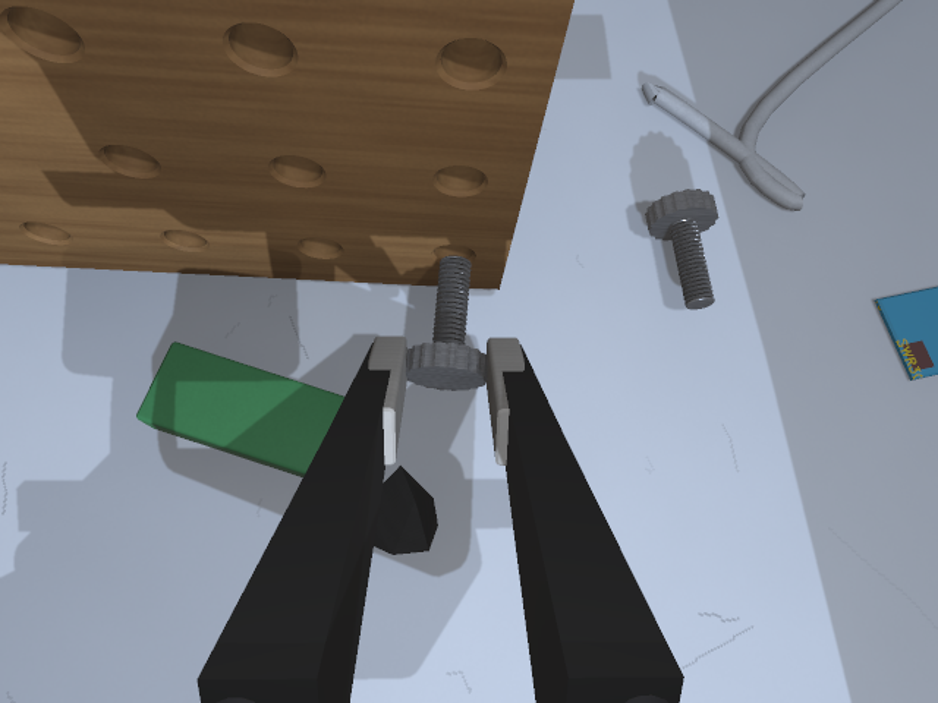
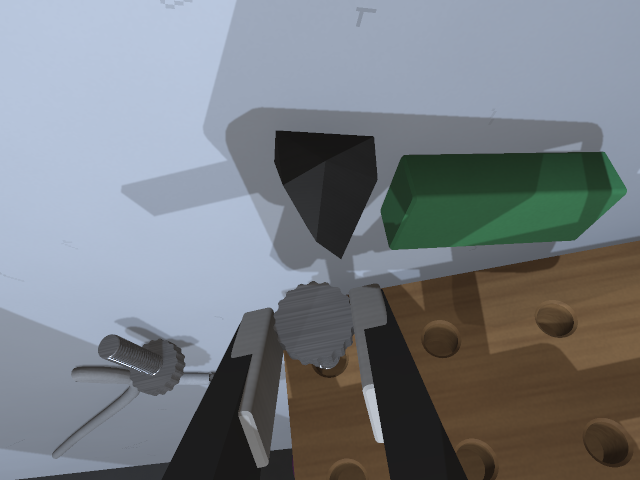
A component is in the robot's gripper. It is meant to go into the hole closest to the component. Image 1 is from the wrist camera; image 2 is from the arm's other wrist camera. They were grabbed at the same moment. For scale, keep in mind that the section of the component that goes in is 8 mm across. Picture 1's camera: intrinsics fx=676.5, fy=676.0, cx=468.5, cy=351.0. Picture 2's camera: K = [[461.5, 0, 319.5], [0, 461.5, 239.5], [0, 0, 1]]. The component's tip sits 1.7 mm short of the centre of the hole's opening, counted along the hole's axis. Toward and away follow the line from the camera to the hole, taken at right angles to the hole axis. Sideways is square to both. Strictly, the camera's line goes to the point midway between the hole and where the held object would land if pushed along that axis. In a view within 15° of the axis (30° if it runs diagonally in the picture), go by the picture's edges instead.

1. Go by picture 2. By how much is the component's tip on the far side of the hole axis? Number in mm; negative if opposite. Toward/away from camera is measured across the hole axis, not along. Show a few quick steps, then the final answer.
Picture 2: tip at [326, 356], hole at [329, 358]
Picture 1: tip at [455, 262], hole at [453, 255]
Let g be the gap along the axis, d the offset away from picture 2's camera, and s the offset to the right in picture 2
s ≈ -0.5 mm
In picture 2 it looks 0.9 mm out along the axis: 0.3 g + 0.95 d + 0.01 s = 0.9
In picture 1 it looks 1.7 mm out along the axis: 0.89 g + 0.44 d + 0.13 s = 1.7
Solving: g = 1.8 mm, d = 0.4 mm
So: 0.4
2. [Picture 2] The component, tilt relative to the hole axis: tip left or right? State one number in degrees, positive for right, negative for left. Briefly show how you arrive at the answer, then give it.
Tip at [326, 356]
30 mm back along its center line: [313, 318]
If it were straight, that would be at [308, 319]
The difference has a component of 5.5 px right
At about 4.33 px/mm, that's 5.5 / 4.33 = 1.3 mm
Its rear end leans asin(1.3 / 30) = 2° that way, so its tip points left
So: -2
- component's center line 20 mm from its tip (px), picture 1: [449, 338]
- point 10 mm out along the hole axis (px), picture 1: [451, 292]
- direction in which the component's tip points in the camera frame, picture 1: [0.07, -0.94, 0.33]
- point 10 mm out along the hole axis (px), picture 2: [324, 348]
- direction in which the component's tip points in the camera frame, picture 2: [0.11, 0.50, 0.86]
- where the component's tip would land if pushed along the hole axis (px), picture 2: [327, 357]
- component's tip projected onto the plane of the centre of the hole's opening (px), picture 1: [455, 256]
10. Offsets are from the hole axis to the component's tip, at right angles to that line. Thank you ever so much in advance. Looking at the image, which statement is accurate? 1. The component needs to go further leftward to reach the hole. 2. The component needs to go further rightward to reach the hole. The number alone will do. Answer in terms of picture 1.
1
